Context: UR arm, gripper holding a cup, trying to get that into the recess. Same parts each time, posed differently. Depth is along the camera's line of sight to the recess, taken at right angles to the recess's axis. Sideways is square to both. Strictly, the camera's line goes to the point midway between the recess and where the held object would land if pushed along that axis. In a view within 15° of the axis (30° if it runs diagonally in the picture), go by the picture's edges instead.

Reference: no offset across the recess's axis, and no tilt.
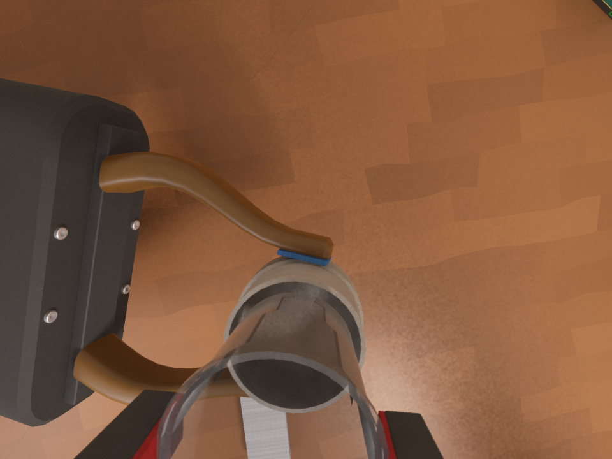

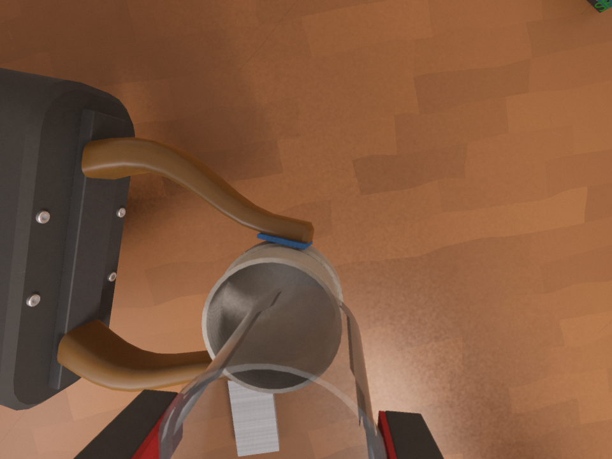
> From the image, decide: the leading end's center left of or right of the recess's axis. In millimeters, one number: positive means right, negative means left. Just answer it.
11

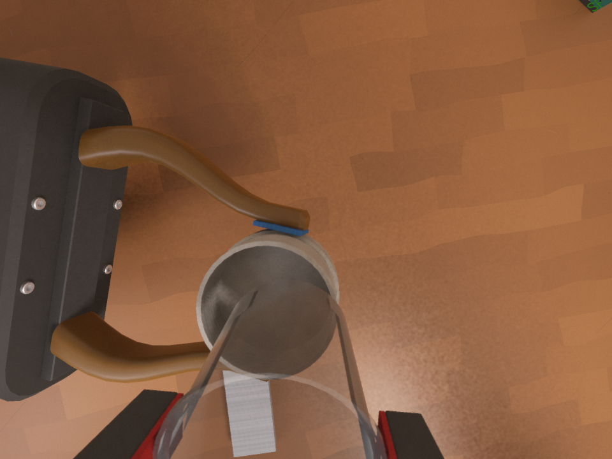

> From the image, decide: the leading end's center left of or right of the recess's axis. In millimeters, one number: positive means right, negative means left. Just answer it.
10

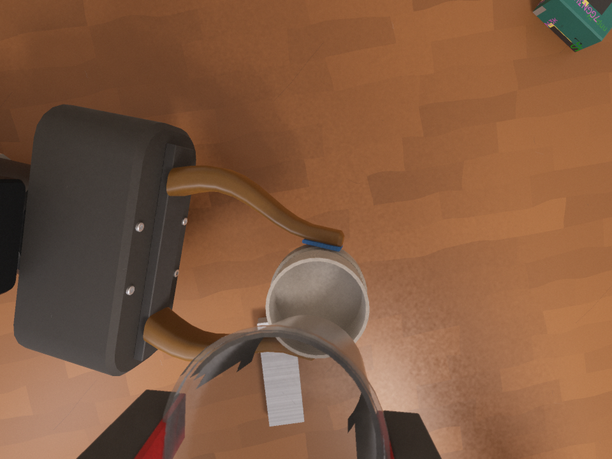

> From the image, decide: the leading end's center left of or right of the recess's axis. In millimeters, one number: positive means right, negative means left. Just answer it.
-2

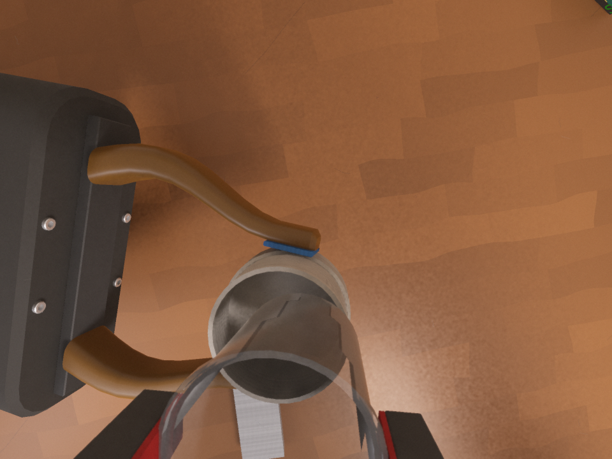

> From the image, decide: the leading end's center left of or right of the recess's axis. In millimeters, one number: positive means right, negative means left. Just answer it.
8

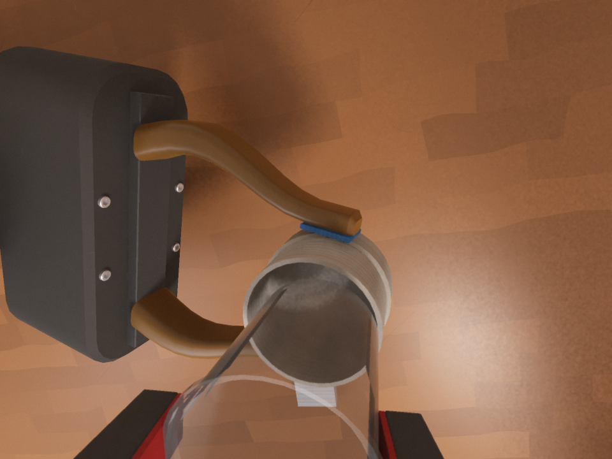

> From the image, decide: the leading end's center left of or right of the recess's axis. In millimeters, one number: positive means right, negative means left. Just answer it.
4

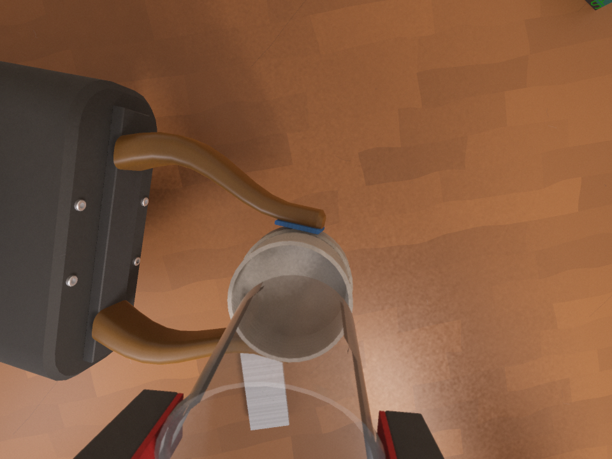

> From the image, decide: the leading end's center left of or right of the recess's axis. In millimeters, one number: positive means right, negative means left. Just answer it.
4

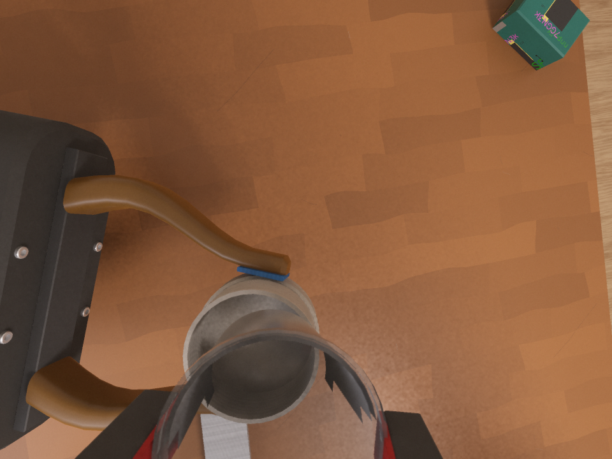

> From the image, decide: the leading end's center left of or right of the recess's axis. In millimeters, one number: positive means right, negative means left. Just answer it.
7
